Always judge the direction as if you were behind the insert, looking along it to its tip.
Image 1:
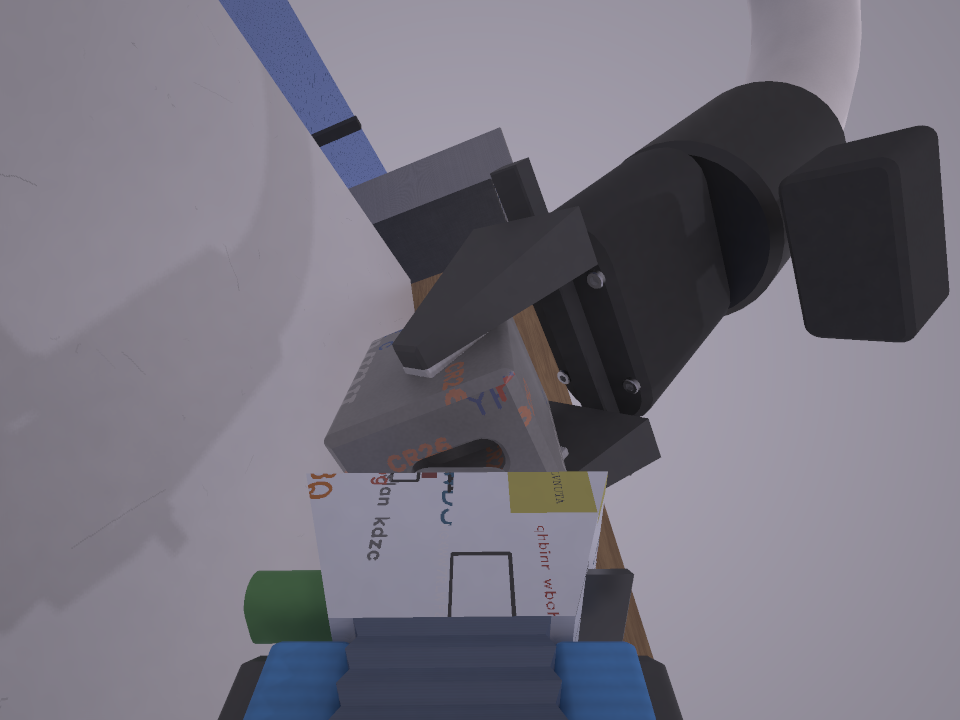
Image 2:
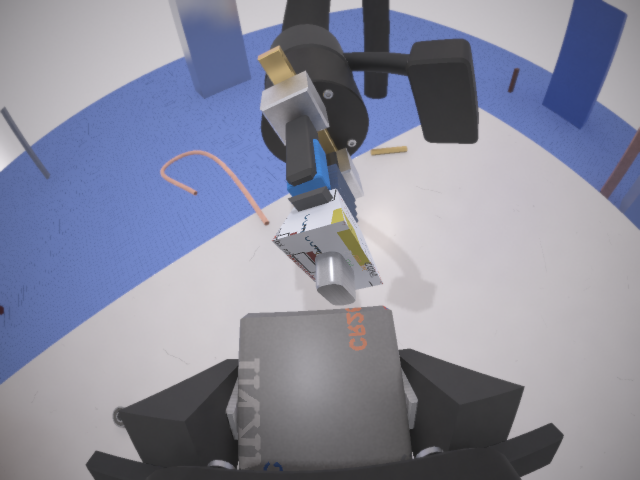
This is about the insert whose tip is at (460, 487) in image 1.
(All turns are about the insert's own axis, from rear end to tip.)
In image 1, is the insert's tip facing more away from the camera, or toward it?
Away
